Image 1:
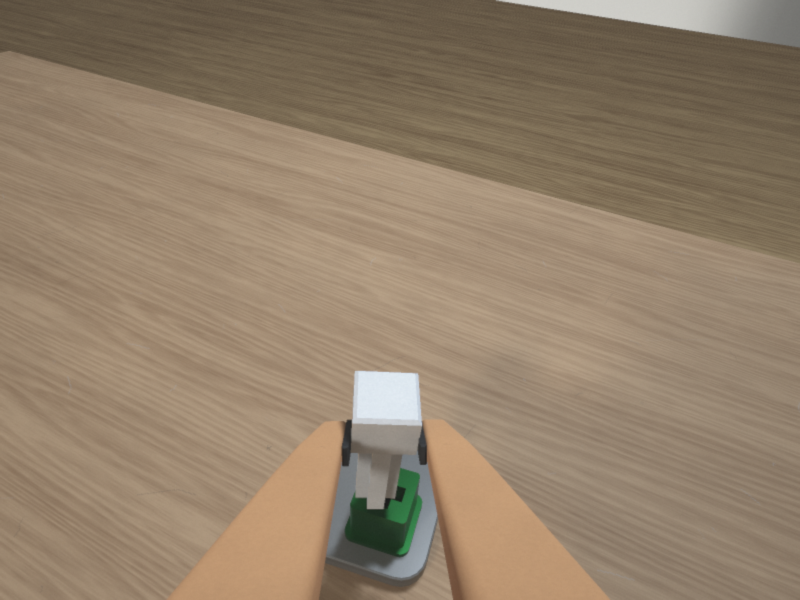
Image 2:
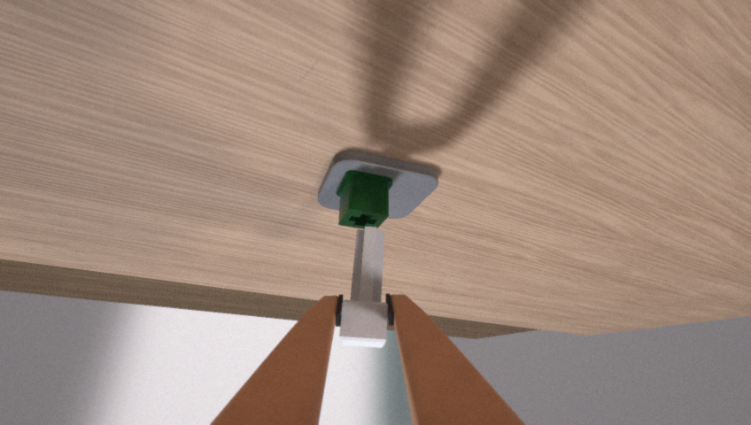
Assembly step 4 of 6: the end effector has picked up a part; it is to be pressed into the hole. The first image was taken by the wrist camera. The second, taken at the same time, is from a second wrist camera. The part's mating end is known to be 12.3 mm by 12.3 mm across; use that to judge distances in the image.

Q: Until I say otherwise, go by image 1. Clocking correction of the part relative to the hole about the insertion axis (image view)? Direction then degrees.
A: CW 18 deg
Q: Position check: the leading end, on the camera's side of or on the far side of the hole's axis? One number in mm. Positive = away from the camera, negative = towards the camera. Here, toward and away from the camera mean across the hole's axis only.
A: -5.1
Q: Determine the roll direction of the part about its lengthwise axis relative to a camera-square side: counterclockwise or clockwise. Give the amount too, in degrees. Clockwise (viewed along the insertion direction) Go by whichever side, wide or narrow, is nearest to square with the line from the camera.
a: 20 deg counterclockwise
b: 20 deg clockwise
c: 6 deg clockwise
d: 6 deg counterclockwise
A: d
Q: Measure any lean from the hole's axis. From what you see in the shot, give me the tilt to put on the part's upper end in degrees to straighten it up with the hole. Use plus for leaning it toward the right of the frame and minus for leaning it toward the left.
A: -3°
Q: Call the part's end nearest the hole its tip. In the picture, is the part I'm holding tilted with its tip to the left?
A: Yes
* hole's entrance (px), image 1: (385, 489)
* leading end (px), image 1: (375, 490)
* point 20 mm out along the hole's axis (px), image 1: (387, 454)
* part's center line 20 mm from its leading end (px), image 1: (379, 453)
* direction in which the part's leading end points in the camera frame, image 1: [-0.10, 0.76, 0.65]
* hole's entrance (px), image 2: (362, 220)
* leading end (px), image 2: (370, 232)
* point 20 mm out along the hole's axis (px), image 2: (361, 261)
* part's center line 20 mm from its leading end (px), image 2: (367, 276)
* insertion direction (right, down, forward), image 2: [0.01, -0.90, 0.44]
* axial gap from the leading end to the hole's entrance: 8.1 mm
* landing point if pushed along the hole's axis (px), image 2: (370, 215)
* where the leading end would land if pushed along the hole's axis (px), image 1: (374, 503)
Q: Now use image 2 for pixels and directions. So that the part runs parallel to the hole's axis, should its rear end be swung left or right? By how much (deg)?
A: 3 deg right
